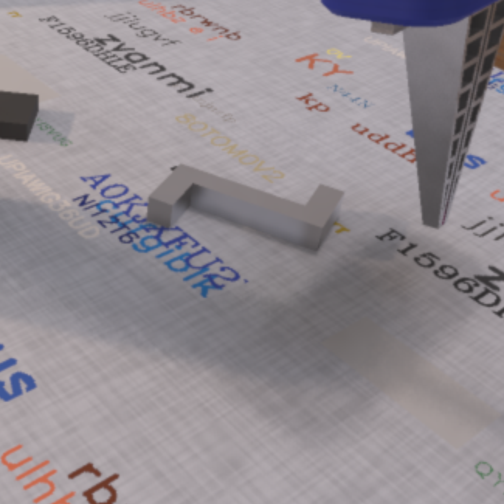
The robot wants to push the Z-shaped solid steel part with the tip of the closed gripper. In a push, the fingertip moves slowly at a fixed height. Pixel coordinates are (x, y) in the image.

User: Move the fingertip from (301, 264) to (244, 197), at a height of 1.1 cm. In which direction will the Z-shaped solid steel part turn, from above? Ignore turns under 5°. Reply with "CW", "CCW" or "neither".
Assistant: CCW
